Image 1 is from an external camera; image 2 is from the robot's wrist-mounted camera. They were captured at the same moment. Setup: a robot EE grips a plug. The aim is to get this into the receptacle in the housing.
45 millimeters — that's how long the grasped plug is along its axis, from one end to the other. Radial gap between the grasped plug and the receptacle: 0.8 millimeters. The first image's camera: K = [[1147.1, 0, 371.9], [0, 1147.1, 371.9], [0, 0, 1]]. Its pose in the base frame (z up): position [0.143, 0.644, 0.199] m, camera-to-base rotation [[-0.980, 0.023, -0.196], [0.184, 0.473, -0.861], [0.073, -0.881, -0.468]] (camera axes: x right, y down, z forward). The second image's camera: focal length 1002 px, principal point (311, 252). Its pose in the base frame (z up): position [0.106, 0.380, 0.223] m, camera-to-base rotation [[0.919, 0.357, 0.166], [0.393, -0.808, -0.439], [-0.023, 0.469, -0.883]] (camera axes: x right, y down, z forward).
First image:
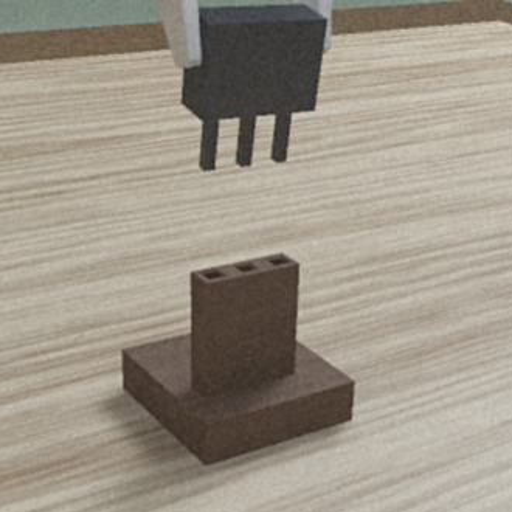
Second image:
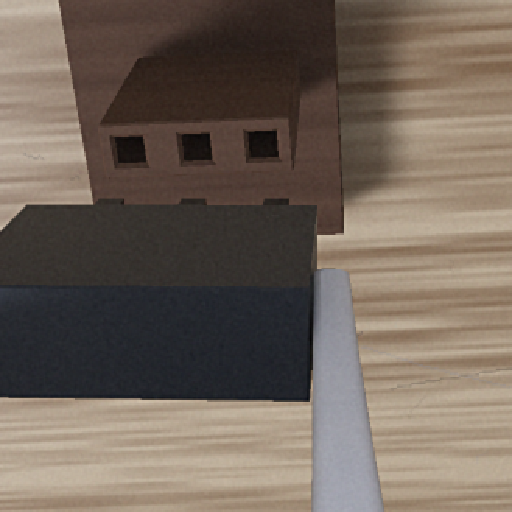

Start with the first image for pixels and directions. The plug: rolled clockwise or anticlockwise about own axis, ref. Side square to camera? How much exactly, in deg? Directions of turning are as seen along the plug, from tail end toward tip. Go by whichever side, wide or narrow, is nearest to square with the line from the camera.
30.9 deg anticlockwise

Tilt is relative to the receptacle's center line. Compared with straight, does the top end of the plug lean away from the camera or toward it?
toward

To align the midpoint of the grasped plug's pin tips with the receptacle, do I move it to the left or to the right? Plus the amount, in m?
0.002 m right

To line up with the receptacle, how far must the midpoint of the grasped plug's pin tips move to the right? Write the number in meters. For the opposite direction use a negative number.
0.002

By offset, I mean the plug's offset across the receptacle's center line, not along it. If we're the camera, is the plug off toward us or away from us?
toward us

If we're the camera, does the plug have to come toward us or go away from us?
away from us

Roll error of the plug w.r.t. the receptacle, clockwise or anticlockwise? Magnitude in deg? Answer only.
2.5 deg clockwise
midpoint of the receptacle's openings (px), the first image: (246, 267)
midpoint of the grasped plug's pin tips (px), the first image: (243, 164)
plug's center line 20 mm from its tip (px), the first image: (249, 100)
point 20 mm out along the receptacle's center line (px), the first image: (247, 207)
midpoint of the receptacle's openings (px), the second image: (196, 148)
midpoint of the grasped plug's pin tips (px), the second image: (194, 210)
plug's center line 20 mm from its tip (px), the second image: (171, 258)
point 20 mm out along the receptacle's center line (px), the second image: (181, 195)
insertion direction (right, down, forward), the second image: [0.02, -0.47, 0.88]
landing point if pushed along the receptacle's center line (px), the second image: (219, 123)
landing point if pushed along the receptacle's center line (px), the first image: (240, 275)

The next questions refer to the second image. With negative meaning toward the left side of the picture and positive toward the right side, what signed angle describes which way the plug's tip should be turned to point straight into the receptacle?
-3.3°

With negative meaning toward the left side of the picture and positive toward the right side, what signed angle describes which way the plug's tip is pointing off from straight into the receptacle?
+3.3°
